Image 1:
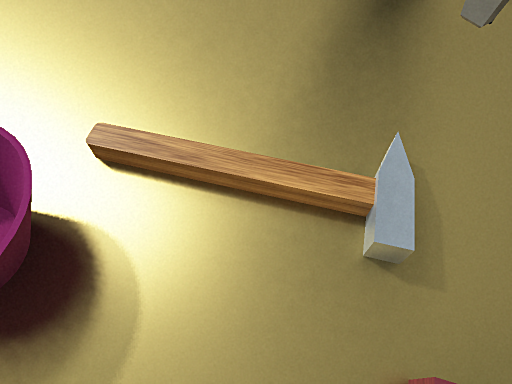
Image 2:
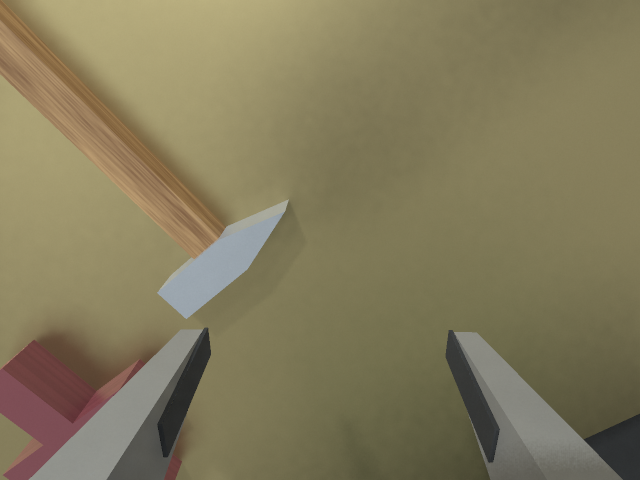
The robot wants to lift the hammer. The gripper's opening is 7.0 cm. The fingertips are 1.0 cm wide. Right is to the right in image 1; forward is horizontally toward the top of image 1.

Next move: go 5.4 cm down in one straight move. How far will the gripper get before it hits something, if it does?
All the way
